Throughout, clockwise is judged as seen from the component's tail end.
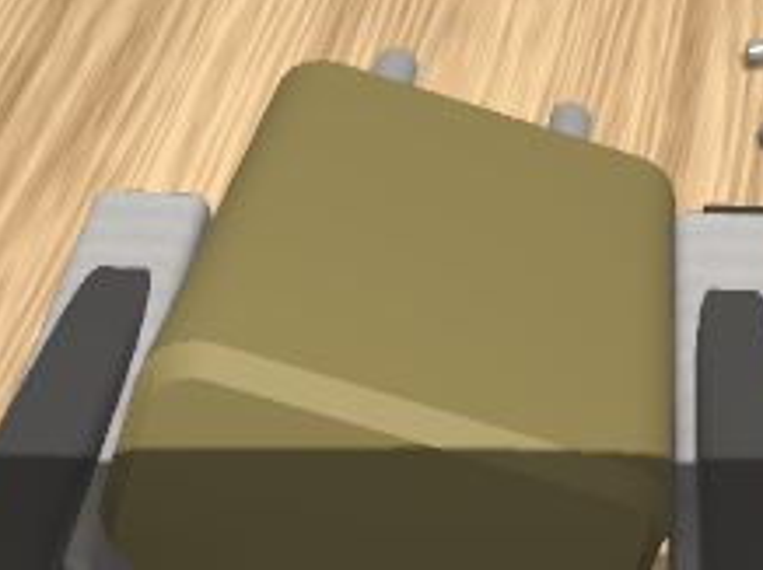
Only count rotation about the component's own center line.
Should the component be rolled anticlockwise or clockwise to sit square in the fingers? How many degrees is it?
17° anticlockwise
